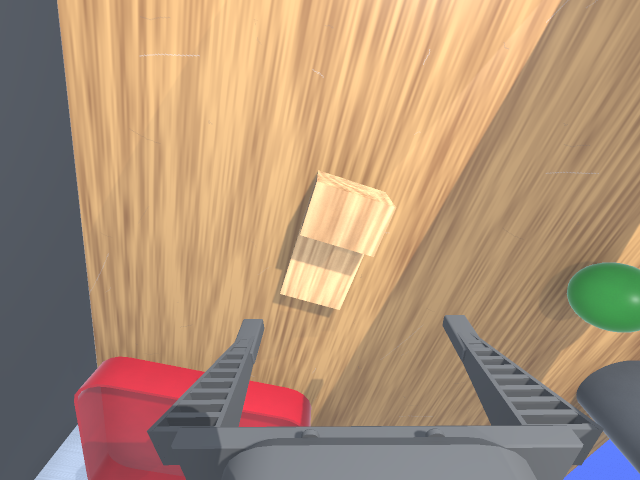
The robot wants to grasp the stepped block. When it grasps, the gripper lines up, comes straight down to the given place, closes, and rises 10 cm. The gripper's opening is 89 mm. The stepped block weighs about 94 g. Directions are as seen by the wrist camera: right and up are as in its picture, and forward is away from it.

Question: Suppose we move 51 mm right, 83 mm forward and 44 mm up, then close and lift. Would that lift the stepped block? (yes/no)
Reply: no
